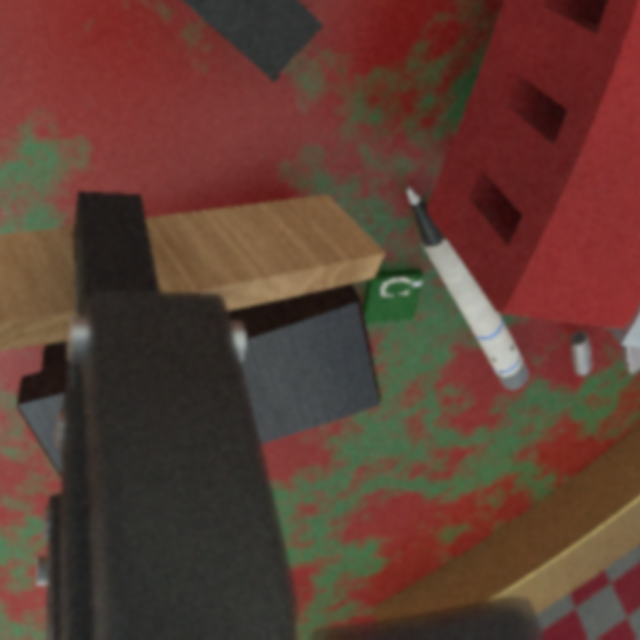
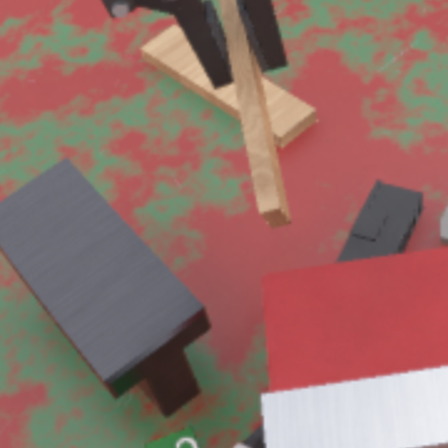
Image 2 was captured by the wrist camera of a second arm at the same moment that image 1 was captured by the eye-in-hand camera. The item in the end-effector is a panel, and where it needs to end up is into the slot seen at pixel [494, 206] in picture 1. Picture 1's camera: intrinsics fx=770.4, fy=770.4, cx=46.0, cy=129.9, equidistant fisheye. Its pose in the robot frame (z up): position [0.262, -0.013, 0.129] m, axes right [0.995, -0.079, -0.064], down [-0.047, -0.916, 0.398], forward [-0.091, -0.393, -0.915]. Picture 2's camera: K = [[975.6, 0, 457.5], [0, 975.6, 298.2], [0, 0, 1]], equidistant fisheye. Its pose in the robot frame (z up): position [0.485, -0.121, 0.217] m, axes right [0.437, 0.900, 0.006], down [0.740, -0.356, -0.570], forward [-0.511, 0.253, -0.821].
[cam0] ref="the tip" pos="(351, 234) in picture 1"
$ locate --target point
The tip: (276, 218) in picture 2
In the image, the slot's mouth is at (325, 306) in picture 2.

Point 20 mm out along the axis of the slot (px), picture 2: (317, 248)
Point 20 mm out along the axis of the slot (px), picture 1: (414, 189)
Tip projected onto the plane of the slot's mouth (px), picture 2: (284, 306)
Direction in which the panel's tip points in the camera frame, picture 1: [0.93, -0.06, 0.36]
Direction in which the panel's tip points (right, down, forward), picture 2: [0.24, 0.96, -0.16]
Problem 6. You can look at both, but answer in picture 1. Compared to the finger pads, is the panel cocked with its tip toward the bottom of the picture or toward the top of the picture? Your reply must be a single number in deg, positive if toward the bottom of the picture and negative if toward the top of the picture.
4
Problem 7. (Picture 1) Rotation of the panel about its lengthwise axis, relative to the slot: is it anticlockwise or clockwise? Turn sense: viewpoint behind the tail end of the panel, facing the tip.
Clockwise
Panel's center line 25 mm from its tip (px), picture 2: (259, 138)
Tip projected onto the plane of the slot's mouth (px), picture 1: (478, 257)
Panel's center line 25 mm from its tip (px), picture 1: (248, 253)
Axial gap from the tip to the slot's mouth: 30.7 mm
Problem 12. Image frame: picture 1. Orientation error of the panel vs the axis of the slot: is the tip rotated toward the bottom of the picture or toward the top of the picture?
Up
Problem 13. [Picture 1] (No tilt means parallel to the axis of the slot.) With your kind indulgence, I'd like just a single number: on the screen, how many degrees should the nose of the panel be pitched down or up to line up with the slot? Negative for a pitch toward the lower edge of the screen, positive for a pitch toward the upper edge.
-14°
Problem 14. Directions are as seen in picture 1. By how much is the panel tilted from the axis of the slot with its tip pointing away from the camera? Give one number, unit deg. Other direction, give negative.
21
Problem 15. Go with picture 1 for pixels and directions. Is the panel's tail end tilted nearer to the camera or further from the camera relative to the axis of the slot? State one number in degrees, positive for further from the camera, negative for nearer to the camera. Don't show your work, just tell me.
-21
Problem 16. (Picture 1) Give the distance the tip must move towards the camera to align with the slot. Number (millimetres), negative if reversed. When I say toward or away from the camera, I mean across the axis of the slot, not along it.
2.2
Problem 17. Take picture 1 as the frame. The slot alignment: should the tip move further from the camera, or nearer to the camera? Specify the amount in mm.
Nearer, 2.2 mm
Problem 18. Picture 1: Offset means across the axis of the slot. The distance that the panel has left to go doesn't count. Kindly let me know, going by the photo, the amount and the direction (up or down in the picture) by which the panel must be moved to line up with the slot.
Up, 10.9 mm
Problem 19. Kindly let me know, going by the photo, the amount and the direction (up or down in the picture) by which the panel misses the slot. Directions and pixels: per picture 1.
Down, 10.9 mm
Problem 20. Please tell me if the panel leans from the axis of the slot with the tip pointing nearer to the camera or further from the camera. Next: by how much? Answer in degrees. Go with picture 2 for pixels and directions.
Further, 24°
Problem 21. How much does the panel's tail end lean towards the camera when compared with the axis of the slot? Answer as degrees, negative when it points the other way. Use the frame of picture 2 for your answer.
24
